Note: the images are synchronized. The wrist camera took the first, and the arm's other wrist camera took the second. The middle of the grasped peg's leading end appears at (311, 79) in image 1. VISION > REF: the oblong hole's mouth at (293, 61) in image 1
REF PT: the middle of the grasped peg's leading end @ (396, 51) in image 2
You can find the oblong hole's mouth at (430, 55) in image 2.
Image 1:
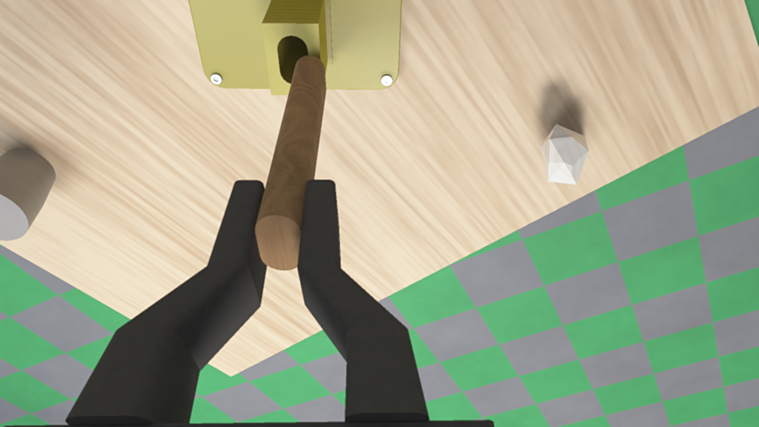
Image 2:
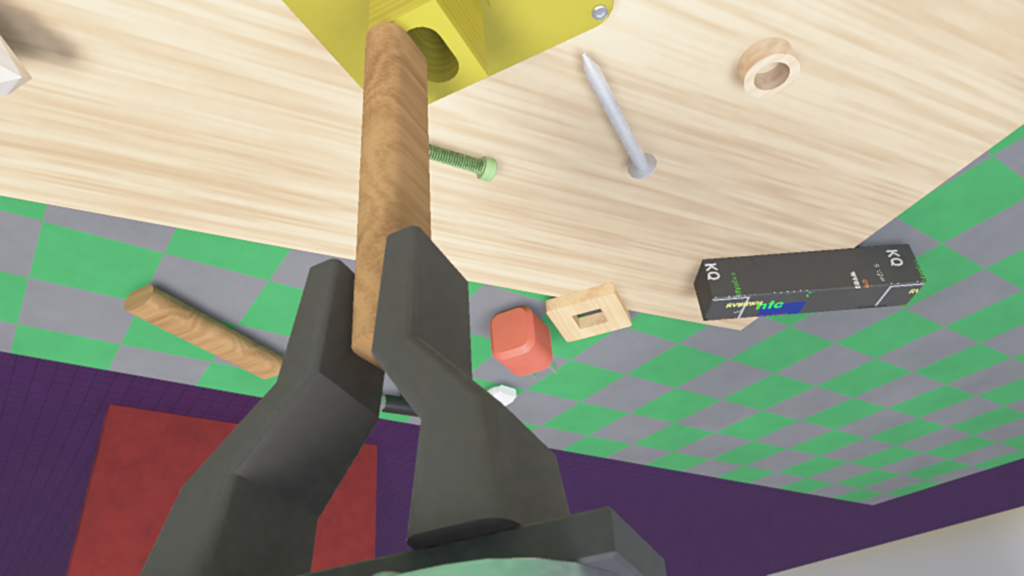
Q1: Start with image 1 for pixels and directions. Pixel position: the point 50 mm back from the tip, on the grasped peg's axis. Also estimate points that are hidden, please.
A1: (297, 154)
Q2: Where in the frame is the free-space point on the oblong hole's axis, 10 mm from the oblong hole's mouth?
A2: (290, 73)
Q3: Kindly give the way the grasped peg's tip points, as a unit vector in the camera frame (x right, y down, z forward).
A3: [-0.01, -0.65, 0.76]
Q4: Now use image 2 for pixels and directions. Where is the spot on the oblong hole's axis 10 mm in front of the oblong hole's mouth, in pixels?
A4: (431, 81)
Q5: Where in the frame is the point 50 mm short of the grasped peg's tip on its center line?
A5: (395, 198)
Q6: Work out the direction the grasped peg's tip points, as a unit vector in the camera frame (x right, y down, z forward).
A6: [-0.08, -0.84, 0.54]
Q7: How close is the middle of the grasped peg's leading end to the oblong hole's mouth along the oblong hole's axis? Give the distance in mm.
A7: 1.6 mm
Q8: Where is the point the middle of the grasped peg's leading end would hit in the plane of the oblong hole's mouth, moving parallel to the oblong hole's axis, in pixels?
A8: (396, 47)
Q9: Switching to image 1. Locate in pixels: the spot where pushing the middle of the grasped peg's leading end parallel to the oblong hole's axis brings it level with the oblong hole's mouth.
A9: (311, 77)
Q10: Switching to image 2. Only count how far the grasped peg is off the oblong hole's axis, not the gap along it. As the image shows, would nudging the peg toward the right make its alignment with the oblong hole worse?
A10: No
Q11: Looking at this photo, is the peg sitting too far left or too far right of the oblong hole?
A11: It's sitting too far left.
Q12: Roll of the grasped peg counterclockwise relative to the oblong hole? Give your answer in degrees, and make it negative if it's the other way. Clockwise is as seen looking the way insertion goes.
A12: 1
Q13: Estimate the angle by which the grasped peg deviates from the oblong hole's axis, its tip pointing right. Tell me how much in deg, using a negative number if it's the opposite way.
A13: 0
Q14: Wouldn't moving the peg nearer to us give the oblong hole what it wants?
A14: No
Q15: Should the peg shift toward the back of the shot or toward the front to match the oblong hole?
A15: Toward the back
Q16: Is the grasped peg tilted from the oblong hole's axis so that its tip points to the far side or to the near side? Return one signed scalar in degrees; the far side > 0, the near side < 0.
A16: 0
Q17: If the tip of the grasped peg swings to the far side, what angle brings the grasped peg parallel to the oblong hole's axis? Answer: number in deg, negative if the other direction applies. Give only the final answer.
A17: 0
